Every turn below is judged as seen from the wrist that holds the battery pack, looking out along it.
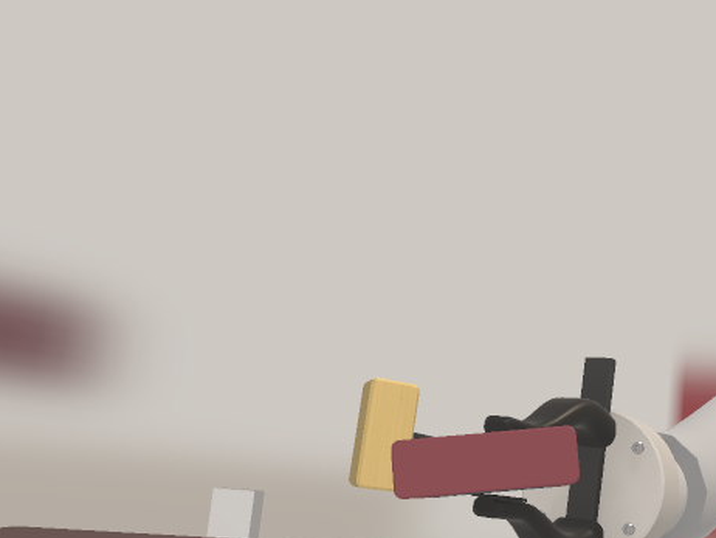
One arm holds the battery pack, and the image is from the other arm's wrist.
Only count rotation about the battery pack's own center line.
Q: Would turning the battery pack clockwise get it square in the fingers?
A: no
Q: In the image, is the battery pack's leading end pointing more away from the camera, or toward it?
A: toward
